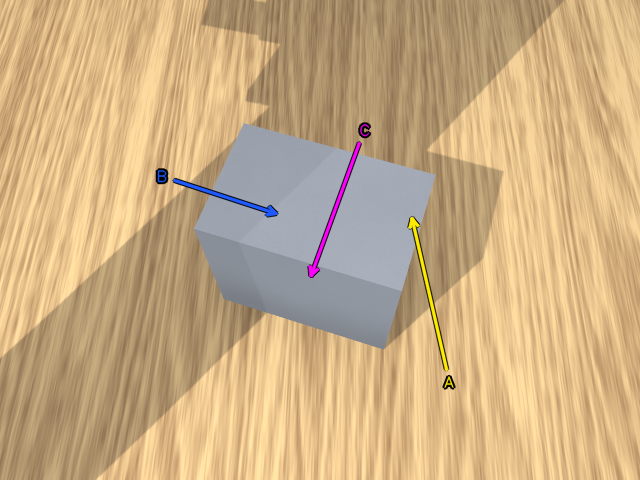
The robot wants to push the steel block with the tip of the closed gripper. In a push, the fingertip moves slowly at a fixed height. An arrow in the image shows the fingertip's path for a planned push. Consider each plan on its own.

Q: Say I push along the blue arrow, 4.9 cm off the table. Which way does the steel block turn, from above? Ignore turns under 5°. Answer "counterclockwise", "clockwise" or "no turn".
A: no turn

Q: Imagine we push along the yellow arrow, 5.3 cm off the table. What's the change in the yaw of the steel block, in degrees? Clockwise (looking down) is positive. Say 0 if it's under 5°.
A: -16

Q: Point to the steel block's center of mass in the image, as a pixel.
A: (318, 243)
